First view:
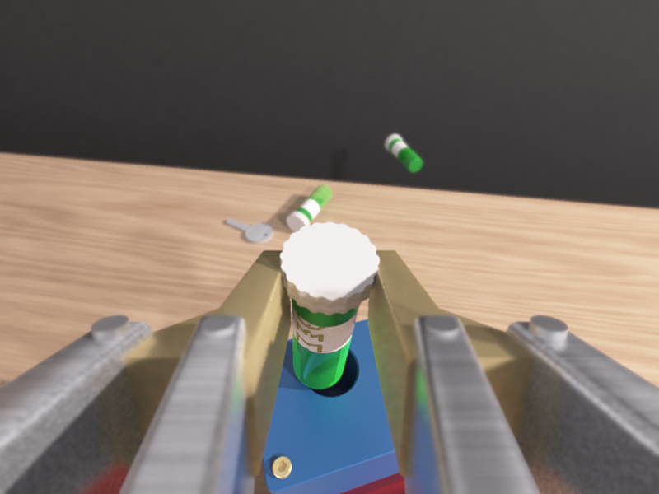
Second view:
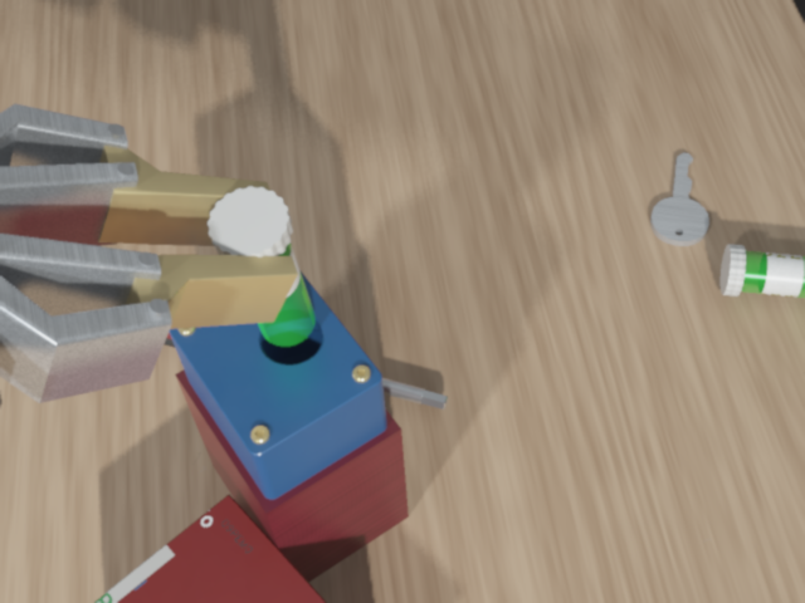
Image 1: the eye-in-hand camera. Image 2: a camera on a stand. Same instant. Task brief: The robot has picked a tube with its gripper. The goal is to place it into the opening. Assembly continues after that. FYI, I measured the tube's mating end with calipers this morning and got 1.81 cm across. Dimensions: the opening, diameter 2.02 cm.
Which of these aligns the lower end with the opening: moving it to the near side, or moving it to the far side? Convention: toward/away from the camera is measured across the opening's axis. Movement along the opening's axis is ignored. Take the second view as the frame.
near side

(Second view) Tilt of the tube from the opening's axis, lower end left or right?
right

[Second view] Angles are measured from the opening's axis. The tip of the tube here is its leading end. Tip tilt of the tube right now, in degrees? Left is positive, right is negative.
-4°

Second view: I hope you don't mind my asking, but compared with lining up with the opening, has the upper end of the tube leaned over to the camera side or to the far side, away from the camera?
Camera side

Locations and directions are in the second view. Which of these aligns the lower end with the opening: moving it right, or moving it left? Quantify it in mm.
right, 0.1 mm
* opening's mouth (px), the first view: (330, 368)
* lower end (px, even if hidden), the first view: (318, 364)
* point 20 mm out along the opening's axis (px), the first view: (329, 339)
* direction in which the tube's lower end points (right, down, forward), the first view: [-0.07, 0.66, 0.75]
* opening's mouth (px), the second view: (291, 337)
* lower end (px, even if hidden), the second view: (288, 322)
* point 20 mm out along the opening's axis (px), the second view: (283, 302)
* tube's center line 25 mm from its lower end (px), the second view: (273, 285)
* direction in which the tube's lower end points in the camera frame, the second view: [0.08, 0.47, 0.88]
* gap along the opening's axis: 2.5 mm
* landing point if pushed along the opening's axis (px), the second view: (289, 326)
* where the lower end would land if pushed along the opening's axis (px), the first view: (318, 367)

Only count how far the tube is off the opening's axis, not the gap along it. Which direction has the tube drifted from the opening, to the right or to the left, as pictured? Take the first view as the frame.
It has drifted to the left.

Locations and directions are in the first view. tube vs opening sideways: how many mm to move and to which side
4.2 mm, right
